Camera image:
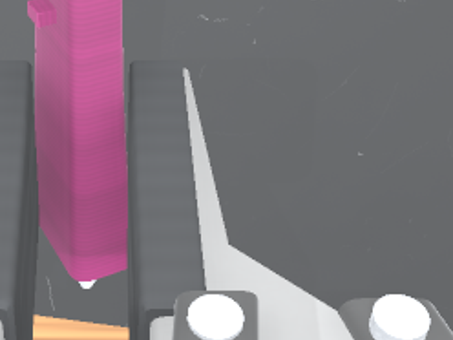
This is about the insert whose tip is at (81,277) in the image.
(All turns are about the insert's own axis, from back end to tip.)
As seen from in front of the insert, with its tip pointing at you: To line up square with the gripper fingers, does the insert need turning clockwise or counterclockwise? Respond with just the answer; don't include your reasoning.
counterclockwise

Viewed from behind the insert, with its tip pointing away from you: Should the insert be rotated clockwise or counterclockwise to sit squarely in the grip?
clockwise

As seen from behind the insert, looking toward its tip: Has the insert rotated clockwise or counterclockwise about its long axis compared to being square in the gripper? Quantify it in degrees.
25° counterclockwise

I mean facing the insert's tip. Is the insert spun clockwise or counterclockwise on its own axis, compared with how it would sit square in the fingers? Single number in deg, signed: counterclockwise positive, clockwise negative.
-25
